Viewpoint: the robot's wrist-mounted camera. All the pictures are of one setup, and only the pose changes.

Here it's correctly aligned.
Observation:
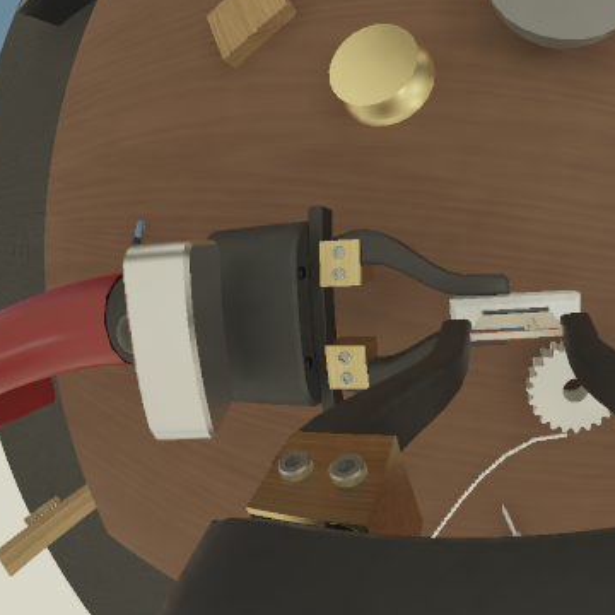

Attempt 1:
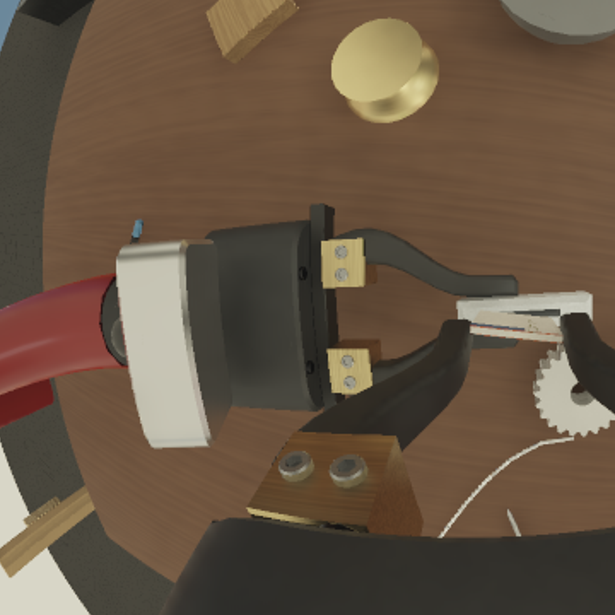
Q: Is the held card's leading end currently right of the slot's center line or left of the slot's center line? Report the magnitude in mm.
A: Left, 3 mm

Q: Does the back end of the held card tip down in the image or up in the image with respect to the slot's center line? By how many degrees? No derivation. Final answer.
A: Up, 0.4°

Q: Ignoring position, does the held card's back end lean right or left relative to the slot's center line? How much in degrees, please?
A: 0.0°

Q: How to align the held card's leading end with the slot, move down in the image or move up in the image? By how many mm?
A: 0 mm
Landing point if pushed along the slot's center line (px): [515, 314]

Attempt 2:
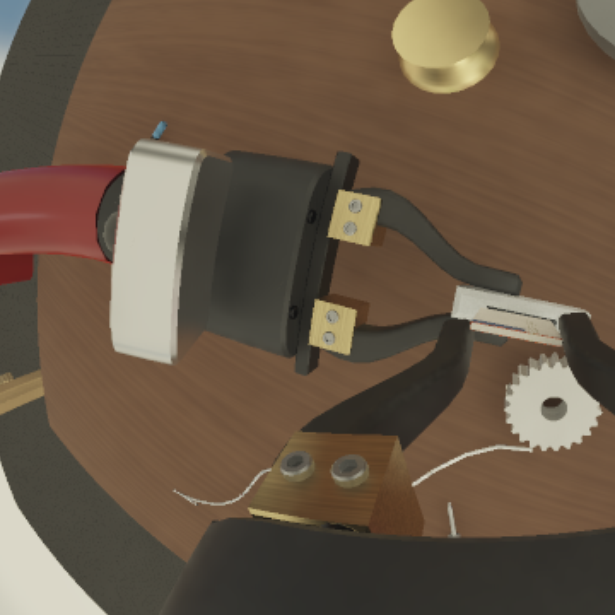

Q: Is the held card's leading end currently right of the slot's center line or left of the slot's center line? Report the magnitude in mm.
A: Left, 2 mm

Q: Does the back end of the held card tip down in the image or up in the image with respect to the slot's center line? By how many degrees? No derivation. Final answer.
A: Up, 0.3°

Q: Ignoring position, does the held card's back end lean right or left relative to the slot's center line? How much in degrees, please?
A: Right, 0.1°

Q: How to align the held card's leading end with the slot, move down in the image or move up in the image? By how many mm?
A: 0 mm
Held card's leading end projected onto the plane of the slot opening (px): [515, 316]

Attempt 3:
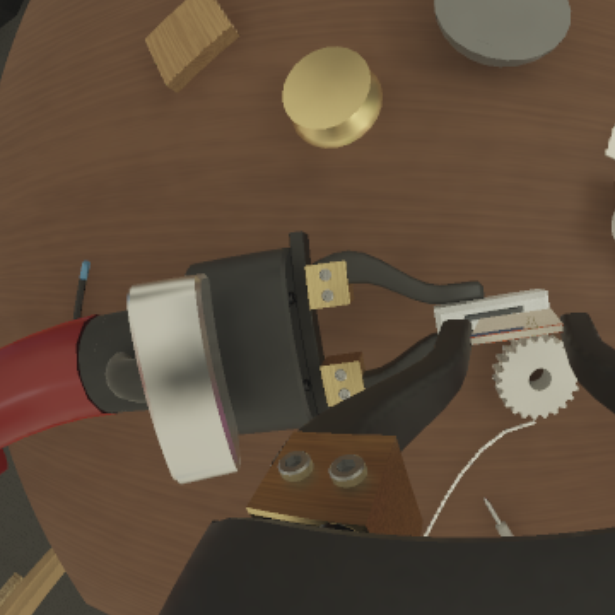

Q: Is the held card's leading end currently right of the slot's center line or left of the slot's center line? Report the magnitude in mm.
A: Right, 2 mm

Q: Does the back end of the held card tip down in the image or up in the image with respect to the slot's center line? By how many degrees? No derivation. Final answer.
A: Down, 0.8°

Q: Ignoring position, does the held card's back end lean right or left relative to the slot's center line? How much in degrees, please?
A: Left, 12.2°

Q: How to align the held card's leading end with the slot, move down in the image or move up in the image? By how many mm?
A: Down, 2 mm
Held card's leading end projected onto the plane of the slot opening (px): [500, 307]

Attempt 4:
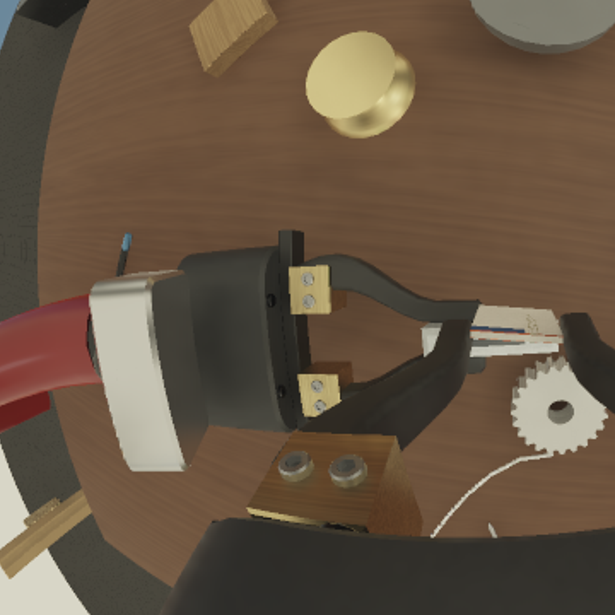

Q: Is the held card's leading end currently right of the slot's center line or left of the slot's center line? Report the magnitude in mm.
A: Right, 9 mm

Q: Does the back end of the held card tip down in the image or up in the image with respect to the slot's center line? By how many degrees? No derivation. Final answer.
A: Down, 4.9°

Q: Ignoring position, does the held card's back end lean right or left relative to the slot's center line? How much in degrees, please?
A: Right, 0.2°

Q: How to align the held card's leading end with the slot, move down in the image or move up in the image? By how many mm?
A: Down, 11 mm
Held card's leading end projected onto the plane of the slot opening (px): [515, 309]

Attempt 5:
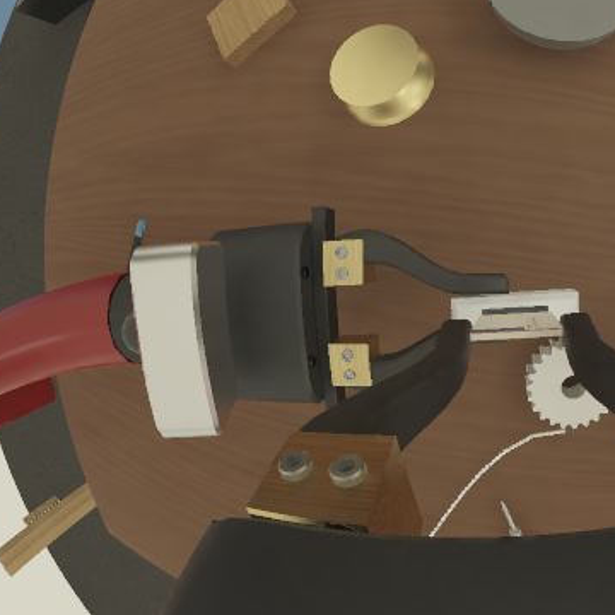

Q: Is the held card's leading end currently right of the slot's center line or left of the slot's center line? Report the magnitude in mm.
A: 0 mm

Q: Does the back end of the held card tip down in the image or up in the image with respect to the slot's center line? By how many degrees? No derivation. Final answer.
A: Up, 0.4°

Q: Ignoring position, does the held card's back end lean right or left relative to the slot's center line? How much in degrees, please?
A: Left, 0.4°

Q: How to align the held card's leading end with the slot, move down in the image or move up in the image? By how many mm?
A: 0 mm
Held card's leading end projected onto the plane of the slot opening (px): [515, 310]
